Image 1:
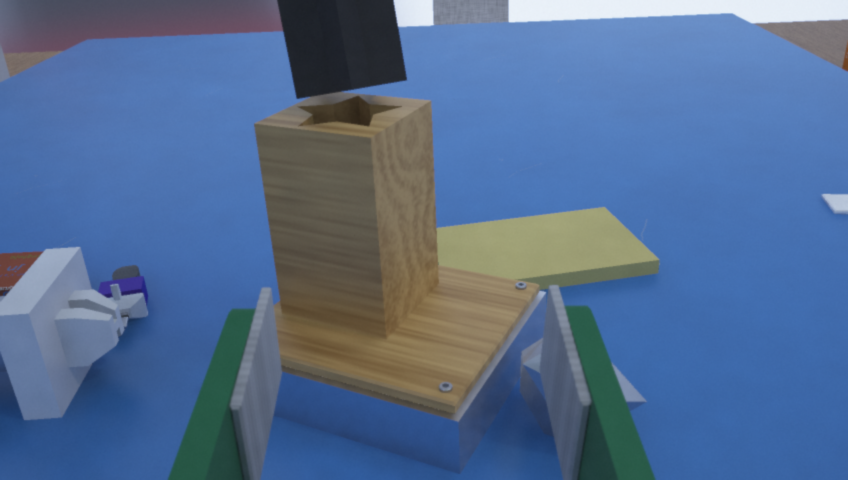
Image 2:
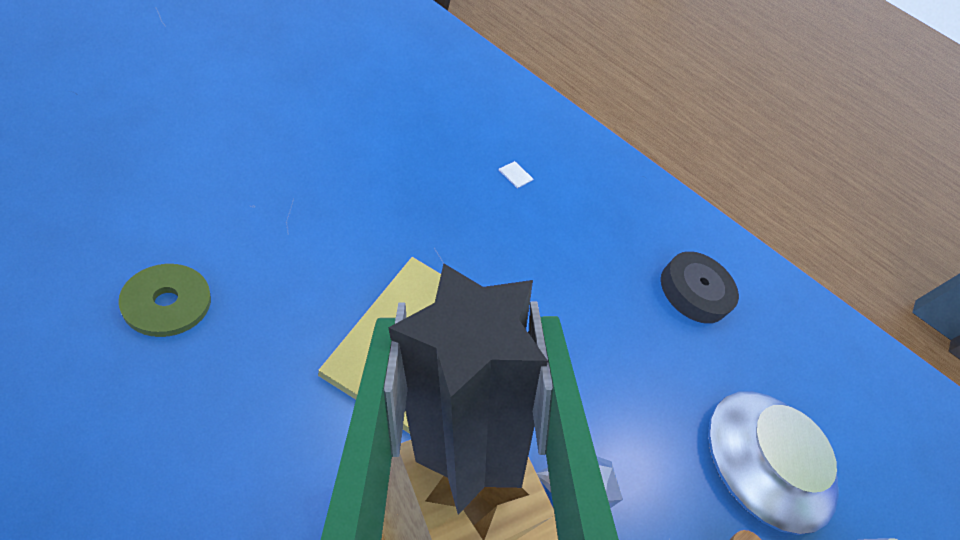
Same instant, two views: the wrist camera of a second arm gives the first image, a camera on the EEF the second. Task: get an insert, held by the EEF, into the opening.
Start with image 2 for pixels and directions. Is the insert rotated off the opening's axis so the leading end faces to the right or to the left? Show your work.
Leading end at x=472, y=457
50 mm back along its center line: x=472, y=388
If it were straight, that would be at x=520, y=399
The difference has a component of 45.8 px to the left
At about 3.52 px/mm, that's 45.8 / 3.52 = 13.0 mm
Its back end leans asin(13.0 / 50) = 15° that way, so its leading end points to the right
=> Right

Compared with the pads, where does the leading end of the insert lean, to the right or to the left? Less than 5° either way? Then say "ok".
ok

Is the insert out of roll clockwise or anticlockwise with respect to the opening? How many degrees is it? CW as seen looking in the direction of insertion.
21° clockwise

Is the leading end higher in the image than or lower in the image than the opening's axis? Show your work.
Leading end at x=472, y=457, opening at x=476, y=479
Gap along the axis ≈ 5.7 mm
Pushed straight in, it lands at x=468, y=462
Its miss has a component of 16.1 px toward the top of the picture
Scale that way ≈ 2.93 px/mm
Offset = 16.1 / 2.93 = 5.5 mm
=> Higher

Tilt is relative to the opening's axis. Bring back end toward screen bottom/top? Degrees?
Toward screen bottom, 3°

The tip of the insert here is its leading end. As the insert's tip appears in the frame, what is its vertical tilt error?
Tip tilted down
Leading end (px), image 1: x=352, y=89
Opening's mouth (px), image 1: x=345, y=111
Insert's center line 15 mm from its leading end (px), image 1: x=343, y=44
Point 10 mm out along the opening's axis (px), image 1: x=342, y=81
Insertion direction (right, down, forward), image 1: [0.04, 0.90, 0.44]
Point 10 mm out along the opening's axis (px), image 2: x=484, y=471
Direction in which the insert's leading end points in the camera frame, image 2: [-0.01, 0.64, 0.77]
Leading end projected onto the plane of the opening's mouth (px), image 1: x=353, y=106
